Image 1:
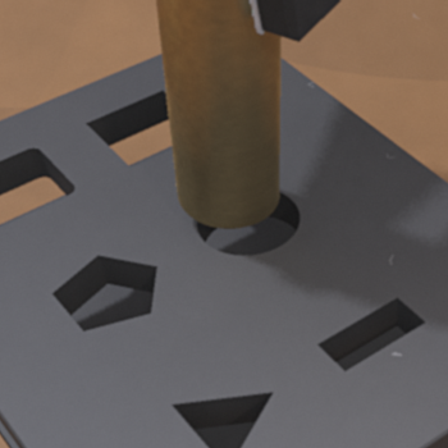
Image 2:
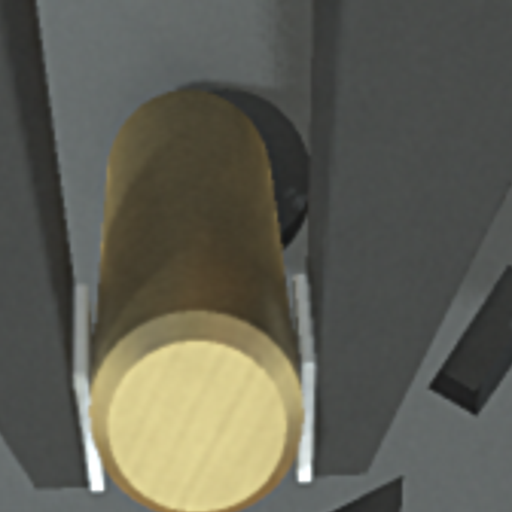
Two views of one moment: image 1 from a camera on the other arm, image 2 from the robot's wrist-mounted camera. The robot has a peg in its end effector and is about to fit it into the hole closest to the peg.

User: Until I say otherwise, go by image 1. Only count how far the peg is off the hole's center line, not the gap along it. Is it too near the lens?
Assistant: No
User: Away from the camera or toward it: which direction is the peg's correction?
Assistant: Toward the camera.
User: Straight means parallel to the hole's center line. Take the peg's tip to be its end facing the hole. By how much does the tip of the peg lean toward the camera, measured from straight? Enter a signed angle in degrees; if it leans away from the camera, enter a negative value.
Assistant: -3.7°
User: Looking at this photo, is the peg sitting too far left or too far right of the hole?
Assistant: It's sitting too far left.
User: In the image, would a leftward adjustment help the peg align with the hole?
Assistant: No
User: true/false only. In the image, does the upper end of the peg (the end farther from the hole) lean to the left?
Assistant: false
